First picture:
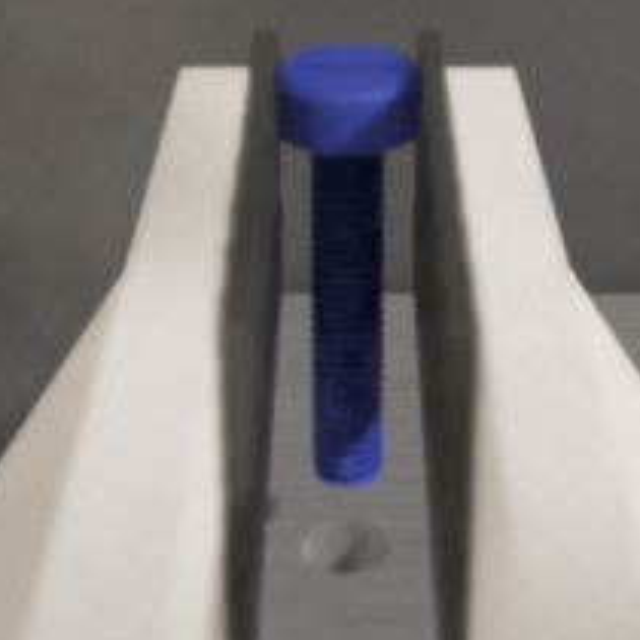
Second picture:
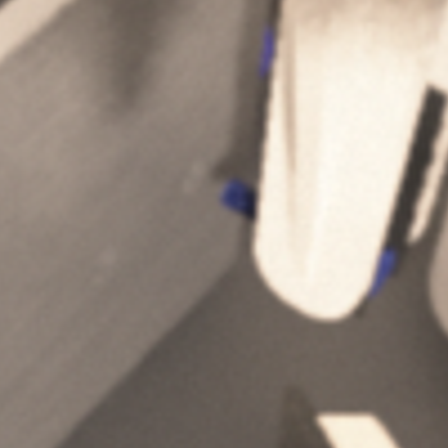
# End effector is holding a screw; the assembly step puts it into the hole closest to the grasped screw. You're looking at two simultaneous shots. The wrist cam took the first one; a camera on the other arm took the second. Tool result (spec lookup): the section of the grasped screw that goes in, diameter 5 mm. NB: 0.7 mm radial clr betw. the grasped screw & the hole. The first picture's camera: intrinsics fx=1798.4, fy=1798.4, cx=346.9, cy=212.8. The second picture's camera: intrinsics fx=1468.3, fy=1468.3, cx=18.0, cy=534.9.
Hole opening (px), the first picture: (345,546)
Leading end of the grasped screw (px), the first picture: (347,469)
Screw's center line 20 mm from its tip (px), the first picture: (347,213)
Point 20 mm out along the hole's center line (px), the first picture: (345,303)
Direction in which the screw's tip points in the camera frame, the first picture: [0.00, 0.90, 0.43]
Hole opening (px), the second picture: (195,174)
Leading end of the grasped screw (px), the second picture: (228,191)
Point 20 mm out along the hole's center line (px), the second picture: (291,228)
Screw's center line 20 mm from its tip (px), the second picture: (326,247)
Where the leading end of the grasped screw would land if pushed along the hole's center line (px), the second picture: (195,172)
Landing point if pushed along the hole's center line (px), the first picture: (347,551)

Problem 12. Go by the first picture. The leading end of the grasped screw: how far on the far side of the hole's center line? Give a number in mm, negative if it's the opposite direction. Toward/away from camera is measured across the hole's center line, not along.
-0.6

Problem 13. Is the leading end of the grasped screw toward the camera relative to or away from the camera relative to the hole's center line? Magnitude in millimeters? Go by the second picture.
0.5 mm toward
